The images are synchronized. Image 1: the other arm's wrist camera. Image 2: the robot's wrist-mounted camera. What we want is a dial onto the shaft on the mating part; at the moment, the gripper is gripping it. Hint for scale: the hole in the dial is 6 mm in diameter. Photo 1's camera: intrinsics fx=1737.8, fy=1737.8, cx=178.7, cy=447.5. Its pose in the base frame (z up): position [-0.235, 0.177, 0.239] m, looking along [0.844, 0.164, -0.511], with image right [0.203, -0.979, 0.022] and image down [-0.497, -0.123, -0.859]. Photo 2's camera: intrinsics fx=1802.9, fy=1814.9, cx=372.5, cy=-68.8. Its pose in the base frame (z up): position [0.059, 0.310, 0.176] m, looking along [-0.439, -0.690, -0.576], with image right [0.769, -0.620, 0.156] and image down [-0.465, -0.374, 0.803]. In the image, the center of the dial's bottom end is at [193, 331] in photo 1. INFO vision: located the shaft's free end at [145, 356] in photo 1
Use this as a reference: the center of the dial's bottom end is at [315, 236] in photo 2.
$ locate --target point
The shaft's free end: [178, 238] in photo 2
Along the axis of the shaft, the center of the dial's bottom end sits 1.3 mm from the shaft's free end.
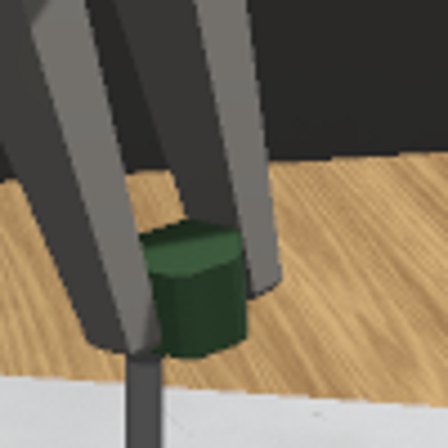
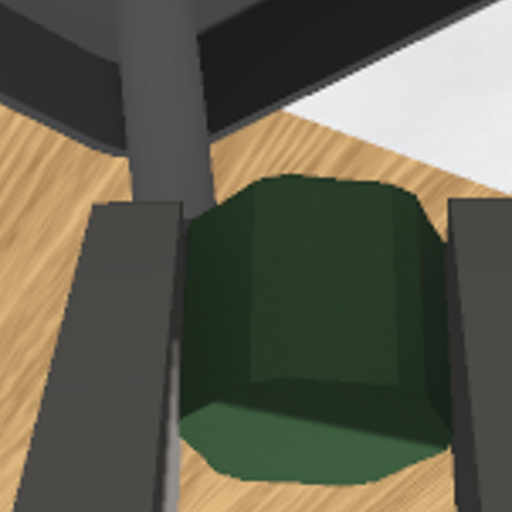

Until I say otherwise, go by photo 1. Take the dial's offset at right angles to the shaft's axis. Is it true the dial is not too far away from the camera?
No

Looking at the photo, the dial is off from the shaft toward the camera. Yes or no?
No

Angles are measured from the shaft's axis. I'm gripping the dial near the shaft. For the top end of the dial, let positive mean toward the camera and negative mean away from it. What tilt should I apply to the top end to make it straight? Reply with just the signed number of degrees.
-3

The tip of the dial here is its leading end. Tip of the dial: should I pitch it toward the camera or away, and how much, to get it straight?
Toward, 3°

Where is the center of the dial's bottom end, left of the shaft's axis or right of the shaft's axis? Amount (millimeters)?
Right, 7.1 mm

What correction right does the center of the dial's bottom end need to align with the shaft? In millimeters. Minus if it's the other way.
-7.1
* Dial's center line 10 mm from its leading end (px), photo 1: [186, 271]
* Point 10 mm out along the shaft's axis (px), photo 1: [146, 294]
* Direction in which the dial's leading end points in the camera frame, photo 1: [0.11, 0.83, 0.55]
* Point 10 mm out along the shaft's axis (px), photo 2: [192, 378]
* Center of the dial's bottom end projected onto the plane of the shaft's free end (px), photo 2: [313, 219]
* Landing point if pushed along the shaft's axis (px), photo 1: [193, 338]

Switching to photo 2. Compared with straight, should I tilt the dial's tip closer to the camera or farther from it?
Closer to the camera.

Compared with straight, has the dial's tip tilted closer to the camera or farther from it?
Farther from the camera.
